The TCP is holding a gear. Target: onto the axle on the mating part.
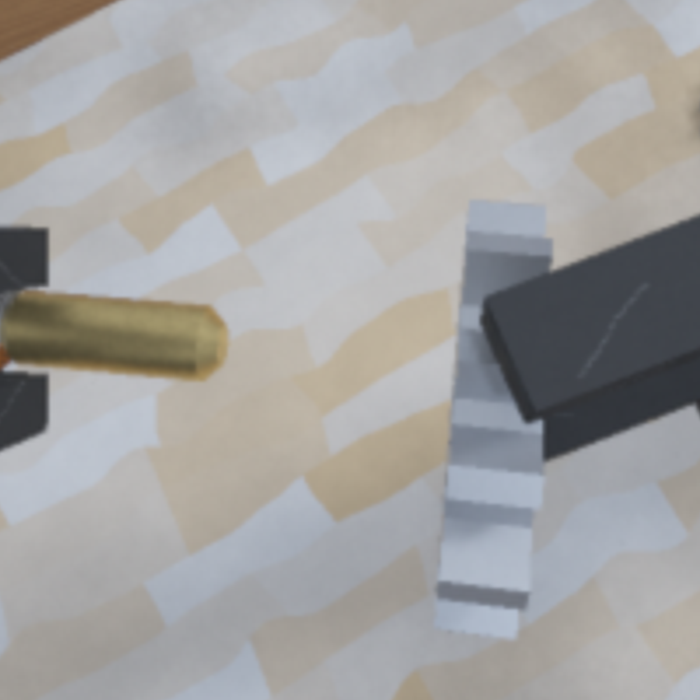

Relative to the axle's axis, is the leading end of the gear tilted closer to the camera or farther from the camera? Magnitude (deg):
0°
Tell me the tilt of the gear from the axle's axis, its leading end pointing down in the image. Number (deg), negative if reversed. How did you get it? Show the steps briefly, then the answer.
Leading end at (451, 405)
10 mm back along its center line: (541, 415)
If it were straight, that would be at (541, 414)
The difference has a component of 1.0 px down in the image
At about 9.06 px/mm, that's 1.0 / 9.06 = 0.1 mm
Its rear end leans asin(0.1 / 10) = 1° that way, so its leading end points up in the image
Final answer: -1
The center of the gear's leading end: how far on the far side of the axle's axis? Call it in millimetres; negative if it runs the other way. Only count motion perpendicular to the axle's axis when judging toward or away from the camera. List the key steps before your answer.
Leading end at (451, 405), axle at (223, 344)
Gap along the axis ≈ 27.5 mm
Pushed straight on, it lands at (215, 383)
Its miss has a component of 3.5 px closer to the camera
Scale that way ≈ 2.04 px/mm
Offset = 3.5 / 2.04 = 1.7 mm
Final answer: -1.7
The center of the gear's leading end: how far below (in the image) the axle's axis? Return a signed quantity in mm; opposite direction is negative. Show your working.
Leading end at (451, 405), axle at (223, 344)
Gap along the axis ≈ 27.5 mm
Pushed straight on, it lands at (215, 383)
Its miss has a component of 39.3 px down in the image
Scale that way ≈ 8.55 px/mm
Offset = 39.3 / 8.55 = 4.6 mm
Final answer: 4.6
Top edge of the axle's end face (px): (225, 323)
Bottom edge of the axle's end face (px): (221, 366)
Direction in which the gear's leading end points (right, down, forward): [-0.99, -0.08, 0.12]
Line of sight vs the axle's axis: 76°
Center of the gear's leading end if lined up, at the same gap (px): (454, 365)
